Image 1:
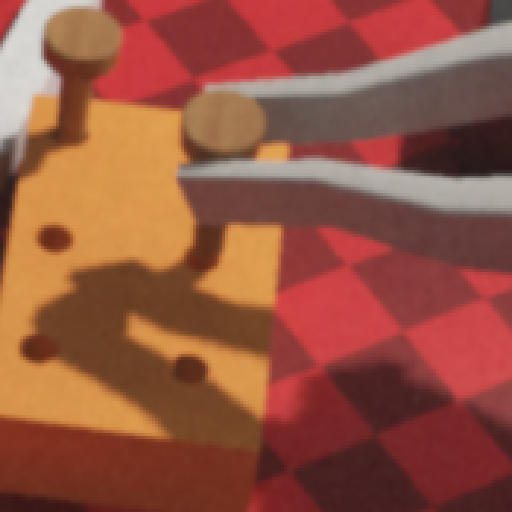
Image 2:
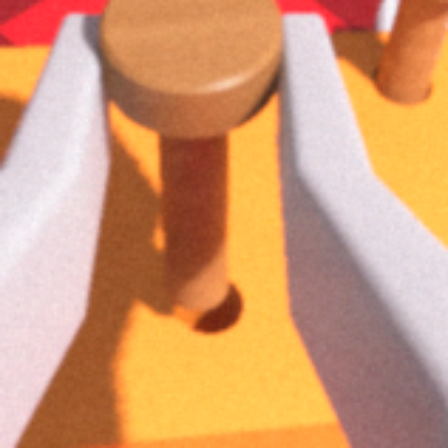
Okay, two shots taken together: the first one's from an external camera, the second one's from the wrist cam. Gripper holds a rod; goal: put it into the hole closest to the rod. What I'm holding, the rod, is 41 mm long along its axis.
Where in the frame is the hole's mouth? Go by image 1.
(201, 257)
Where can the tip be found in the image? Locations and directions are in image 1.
(208, 246)
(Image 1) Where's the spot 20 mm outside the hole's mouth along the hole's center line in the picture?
(213, 191)
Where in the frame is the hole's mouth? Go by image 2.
(208, 303)
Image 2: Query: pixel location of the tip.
(196, 283)
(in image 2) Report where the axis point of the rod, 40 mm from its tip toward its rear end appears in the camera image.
(190, 30)
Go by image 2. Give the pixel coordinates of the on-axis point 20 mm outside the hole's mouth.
(227, 199)
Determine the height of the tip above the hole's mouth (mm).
6 mm
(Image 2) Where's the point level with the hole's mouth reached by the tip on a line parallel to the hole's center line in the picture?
(192, 311)
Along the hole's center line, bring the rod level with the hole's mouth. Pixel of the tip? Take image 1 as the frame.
(205, 265)
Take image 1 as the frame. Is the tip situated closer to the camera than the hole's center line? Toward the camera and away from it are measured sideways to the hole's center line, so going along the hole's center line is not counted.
yes
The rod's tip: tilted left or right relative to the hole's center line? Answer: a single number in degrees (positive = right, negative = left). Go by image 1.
1.9
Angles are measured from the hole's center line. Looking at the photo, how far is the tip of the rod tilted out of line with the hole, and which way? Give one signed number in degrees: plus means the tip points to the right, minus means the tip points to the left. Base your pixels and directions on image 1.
1.9°
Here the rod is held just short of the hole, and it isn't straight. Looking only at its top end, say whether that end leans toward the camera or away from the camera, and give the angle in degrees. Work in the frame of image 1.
Toward the camera, 6.0°
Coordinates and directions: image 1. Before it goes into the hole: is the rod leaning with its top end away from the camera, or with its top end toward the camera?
toward
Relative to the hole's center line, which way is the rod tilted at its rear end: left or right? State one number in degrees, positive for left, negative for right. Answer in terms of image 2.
6.3
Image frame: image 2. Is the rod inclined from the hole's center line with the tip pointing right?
yes
